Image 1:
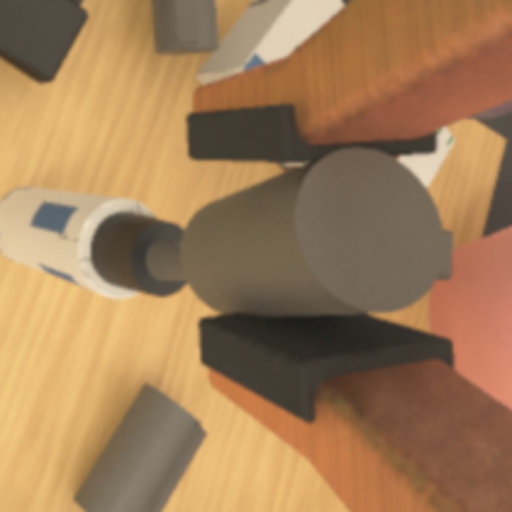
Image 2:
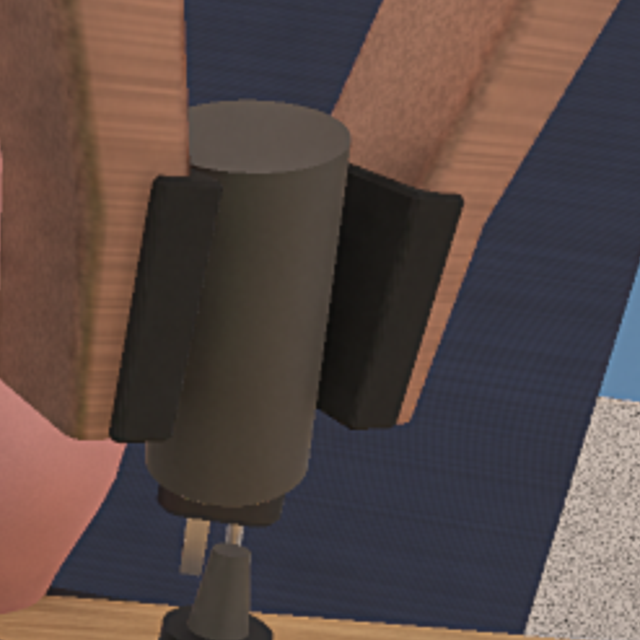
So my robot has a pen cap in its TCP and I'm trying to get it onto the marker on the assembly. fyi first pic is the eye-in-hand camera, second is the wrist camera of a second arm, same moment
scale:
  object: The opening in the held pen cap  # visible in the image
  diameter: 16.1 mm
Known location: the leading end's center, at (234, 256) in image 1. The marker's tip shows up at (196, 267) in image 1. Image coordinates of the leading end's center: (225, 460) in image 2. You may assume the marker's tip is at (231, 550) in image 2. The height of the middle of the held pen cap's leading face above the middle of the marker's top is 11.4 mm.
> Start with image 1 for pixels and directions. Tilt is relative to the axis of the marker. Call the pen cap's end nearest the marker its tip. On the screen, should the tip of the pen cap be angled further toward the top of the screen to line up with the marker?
Yes
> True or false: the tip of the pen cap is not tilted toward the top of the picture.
True
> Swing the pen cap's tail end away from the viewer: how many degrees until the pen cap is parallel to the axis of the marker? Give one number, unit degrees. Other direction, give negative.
14
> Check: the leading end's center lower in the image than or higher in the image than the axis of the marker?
higher
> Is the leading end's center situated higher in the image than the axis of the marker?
yes
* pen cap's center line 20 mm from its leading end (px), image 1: (299, 242)
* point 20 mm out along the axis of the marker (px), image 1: (273, 286)
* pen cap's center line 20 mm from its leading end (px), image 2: (238, 294)
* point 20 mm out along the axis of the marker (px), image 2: (261, 383)
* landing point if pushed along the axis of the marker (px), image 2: (210, 553)
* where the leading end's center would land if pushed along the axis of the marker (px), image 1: (193, 248)
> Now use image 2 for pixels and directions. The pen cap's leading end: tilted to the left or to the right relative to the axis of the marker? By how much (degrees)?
4° right
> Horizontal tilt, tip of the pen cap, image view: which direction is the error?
Right
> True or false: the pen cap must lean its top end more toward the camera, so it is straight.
False
